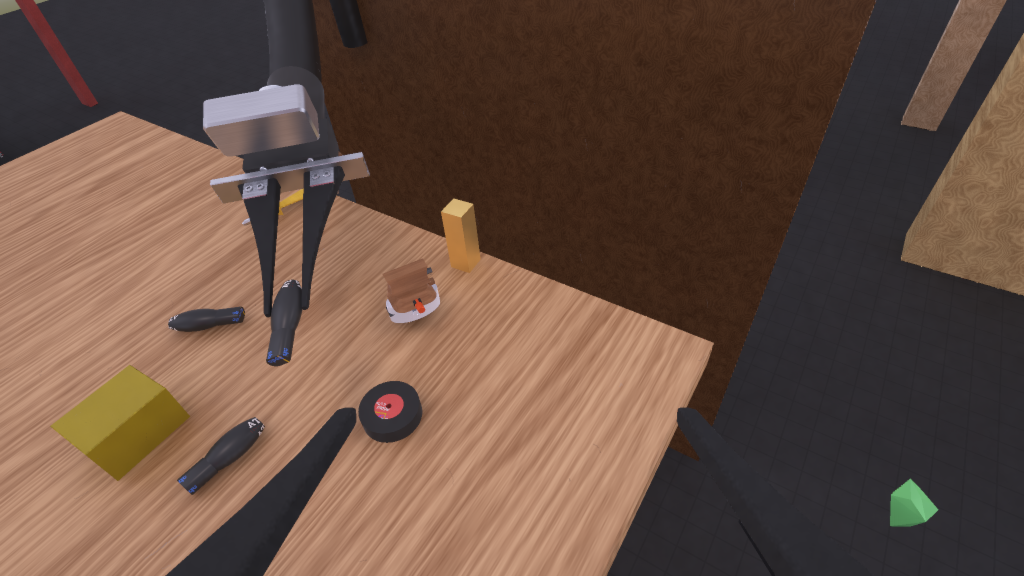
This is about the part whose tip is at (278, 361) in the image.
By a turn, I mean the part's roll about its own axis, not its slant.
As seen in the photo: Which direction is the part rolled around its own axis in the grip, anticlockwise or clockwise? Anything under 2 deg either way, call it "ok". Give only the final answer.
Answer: Anticlockwise
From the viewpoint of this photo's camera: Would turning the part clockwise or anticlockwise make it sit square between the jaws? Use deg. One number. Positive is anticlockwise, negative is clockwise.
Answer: -24
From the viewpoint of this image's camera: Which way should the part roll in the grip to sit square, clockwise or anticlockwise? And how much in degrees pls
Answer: 24 deg clockwise
